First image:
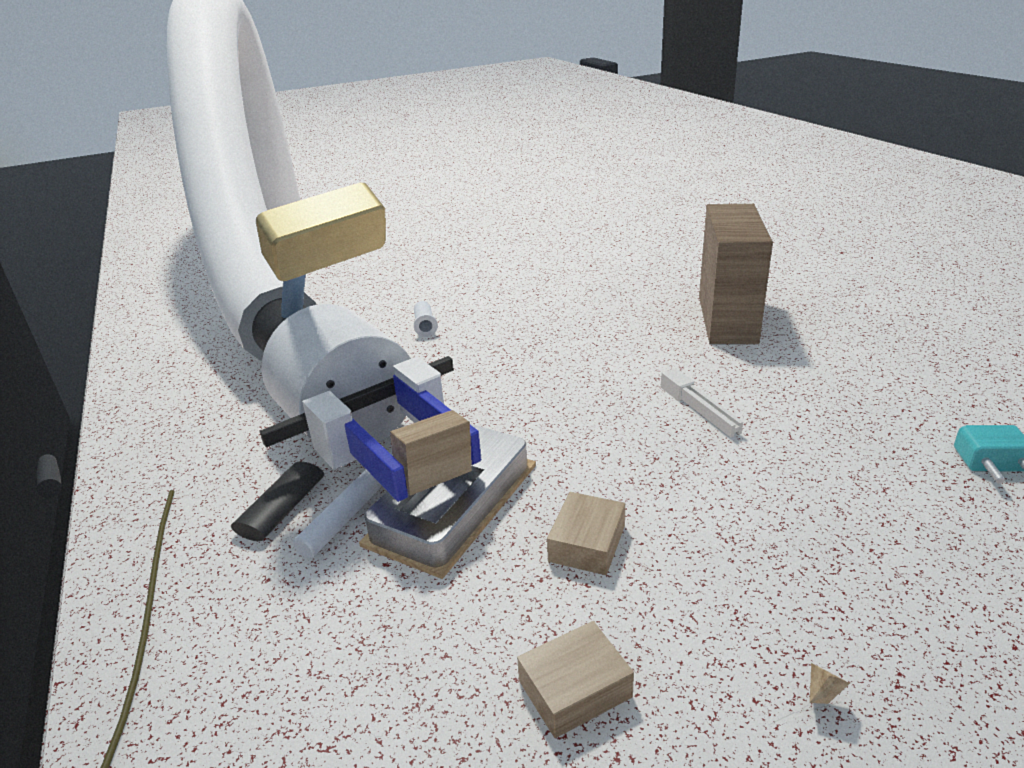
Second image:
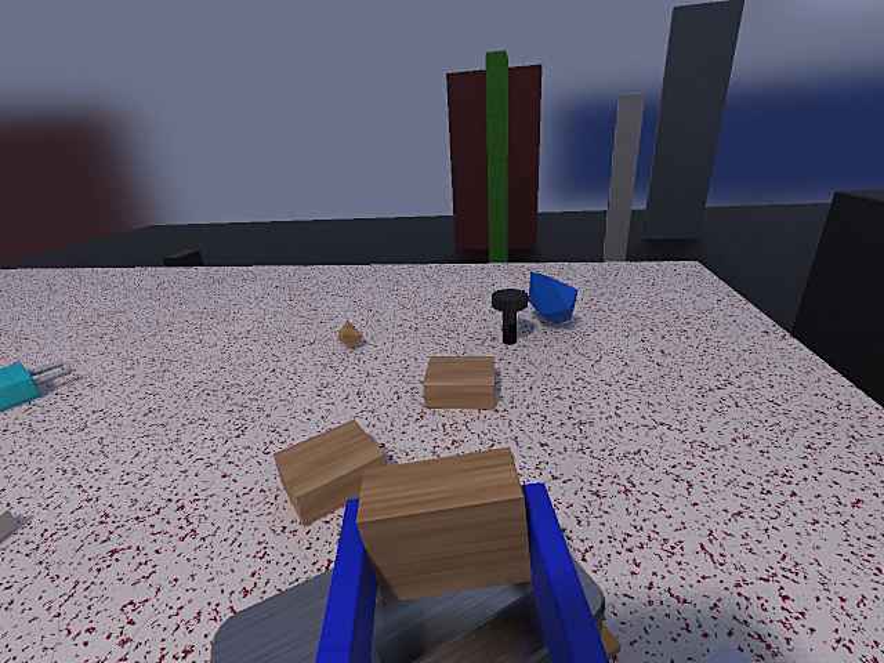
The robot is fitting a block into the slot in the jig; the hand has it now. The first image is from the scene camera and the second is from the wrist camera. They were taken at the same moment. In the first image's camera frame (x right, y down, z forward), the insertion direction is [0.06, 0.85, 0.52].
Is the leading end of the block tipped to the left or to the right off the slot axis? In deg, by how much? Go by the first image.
Left, 4°
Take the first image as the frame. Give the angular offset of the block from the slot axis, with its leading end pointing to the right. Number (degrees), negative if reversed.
-4
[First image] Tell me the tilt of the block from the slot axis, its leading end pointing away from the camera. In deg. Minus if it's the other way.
-4
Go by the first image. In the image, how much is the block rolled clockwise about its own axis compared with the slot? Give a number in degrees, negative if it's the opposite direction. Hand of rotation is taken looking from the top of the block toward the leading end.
24
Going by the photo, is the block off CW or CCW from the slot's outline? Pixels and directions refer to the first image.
It's off 24° CW.
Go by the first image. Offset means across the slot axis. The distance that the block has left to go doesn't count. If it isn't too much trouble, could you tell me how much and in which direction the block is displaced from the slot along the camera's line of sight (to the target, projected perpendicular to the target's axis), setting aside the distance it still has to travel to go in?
1 mm toward the camera
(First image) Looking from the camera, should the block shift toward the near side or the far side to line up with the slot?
Far side
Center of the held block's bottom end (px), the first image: (433, 476)
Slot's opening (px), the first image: (440, 488)
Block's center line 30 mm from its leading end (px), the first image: (430, 427)
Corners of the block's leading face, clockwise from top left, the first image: (395, 482), (455, 459), (470, 471), (410, 495)
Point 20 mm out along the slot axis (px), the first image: (436, 458)
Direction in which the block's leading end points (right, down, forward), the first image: [0.01, 0.89, 0.45]
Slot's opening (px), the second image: (445, 588)
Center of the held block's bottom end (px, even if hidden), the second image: (455, 563)
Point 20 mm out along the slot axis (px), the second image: (441, 537)
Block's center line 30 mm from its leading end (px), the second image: (438, 483)
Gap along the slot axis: 10 mm
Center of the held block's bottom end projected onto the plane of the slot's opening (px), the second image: (457, 587)
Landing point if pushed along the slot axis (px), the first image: (435, 490)
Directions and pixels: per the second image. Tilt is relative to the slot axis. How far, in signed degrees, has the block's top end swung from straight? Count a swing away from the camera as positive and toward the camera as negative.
-2°
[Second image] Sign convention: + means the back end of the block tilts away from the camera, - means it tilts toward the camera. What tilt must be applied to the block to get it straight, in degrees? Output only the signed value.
+2
